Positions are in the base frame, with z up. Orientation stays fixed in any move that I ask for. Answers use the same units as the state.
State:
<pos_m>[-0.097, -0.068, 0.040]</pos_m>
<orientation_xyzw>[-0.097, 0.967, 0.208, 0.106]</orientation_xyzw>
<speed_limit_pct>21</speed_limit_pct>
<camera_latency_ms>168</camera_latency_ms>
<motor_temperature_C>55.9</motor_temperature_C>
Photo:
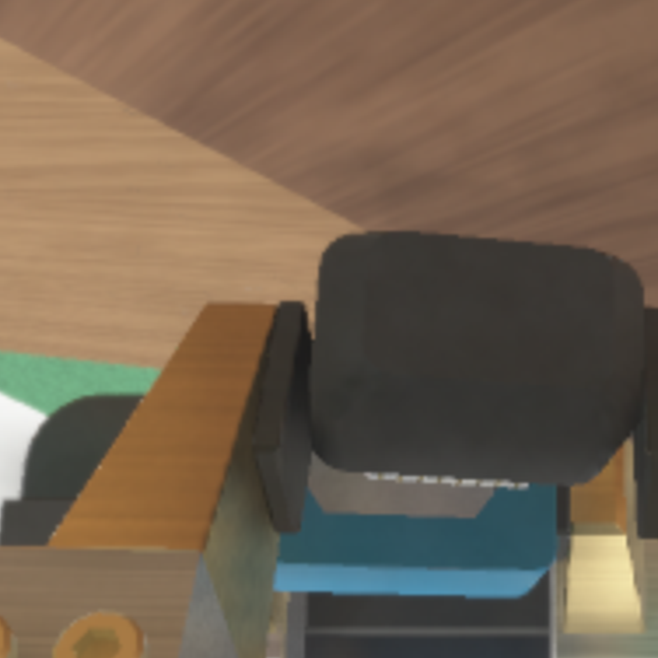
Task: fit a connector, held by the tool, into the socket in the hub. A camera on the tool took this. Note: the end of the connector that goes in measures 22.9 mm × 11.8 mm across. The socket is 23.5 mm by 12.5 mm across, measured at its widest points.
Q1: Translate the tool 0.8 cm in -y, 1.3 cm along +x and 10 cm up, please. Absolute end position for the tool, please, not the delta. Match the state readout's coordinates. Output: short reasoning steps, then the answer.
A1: Now at [-0.097, -0.068, 0.040]
Move by [0.013, -0.008, 0.100]
x: -0.097 + 0.013 = -0.084
y: -0.068 - 0.008 = -0.076
z: 0.040 + 0.100 = 0.140
Answer: [-0.084, -0.076, 0.140]
